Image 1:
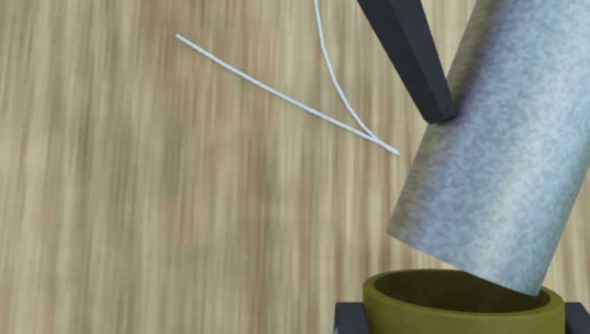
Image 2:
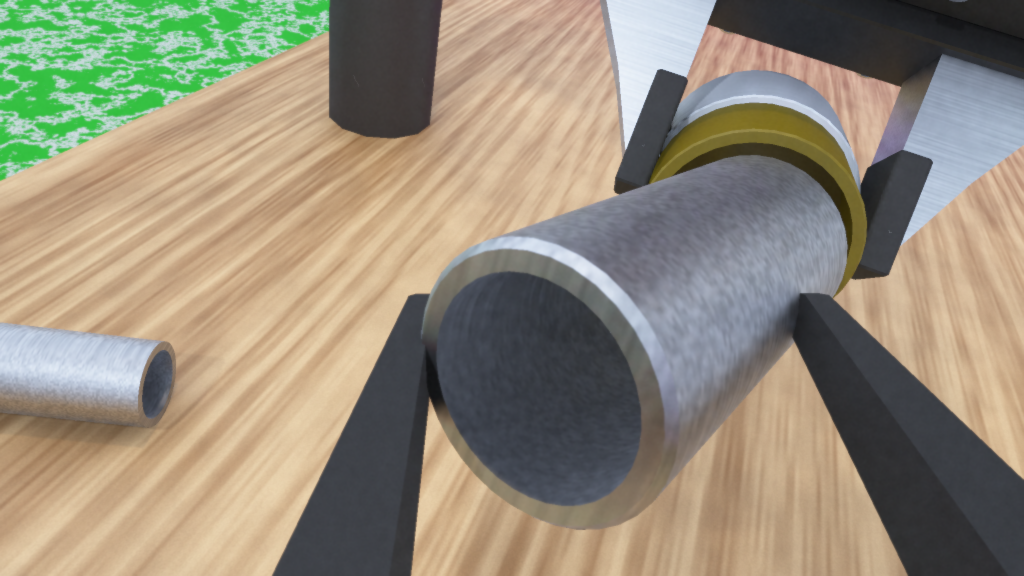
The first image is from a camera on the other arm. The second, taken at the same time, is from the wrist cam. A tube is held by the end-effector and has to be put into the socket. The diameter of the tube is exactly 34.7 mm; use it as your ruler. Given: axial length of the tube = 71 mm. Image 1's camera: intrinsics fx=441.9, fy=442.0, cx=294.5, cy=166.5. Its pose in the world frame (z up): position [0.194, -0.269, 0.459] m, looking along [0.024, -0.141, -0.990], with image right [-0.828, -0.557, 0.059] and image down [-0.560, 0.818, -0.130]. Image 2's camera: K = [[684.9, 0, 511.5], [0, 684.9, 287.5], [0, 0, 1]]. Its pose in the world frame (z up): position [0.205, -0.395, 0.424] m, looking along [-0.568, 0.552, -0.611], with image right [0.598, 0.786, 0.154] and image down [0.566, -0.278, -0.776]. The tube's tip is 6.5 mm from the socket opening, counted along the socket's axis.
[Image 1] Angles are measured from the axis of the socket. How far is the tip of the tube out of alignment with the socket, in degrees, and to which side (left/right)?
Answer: 21 degrees, left

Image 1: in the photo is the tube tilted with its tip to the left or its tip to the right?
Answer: left

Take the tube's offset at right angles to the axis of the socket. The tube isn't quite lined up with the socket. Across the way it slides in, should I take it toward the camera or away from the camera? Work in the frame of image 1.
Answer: away

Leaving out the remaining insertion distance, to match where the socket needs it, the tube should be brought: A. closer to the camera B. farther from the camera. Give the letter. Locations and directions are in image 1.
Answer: B
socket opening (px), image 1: [456, 287]
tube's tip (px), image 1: [456, 260]
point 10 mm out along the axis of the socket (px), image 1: [455, 244]
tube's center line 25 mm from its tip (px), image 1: [496, 159]
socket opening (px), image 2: [745, 237]
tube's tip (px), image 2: [747, 247]
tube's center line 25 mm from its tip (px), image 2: [694, 282]
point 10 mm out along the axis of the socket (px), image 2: [745, 258]
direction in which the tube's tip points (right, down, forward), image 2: [0.60, -0.27, 0.75]
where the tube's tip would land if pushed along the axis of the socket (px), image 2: [747, 234]
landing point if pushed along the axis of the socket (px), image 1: [456, 288]

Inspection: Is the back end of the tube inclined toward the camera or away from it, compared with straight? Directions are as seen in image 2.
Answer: The back end is inclined 11° toward the camera.

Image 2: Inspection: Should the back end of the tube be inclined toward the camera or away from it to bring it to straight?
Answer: The back end should be inclined 11° away from the camera.
